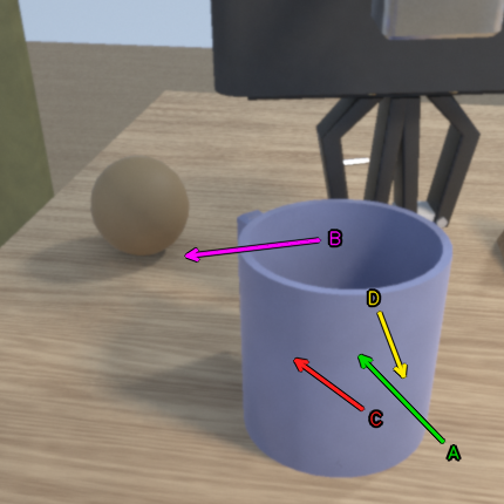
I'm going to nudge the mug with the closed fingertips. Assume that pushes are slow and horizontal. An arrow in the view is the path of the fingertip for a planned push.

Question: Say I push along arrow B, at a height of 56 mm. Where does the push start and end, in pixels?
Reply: From [318, 240] to [187, 255]

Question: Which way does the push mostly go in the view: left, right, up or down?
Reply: left

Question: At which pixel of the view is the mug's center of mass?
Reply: [329, 341]

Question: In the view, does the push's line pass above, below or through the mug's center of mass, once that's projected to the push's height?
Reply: Above it

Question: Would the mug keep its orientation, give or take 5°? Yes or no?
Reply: No
